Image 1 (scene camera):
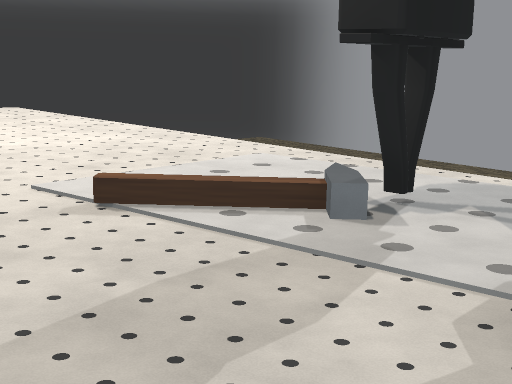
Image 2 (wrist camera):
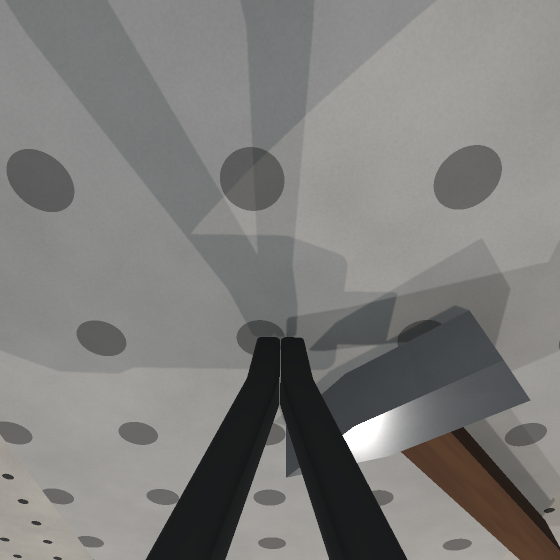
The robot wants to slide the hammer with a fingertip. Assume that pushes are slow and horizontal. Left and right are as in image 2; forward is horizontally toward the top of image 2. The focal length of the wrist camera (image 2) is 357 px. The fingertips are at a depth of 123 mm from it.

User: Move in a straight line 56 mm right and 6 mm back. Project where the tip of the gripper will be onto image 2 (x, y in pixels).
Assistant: (439, 368)

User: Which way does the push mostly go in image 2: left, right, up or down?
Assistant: right

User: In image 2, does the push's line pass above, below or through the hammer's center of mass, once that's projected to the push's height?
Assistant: Above it

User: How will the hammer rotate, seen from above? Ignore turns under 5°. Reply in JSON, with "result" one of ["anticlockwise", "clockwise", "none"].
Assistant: {"result": "clockwise"}

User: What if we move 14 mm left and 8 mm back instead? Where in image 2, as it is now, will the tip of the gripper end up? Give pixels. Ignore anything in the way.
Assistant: (239, 369)
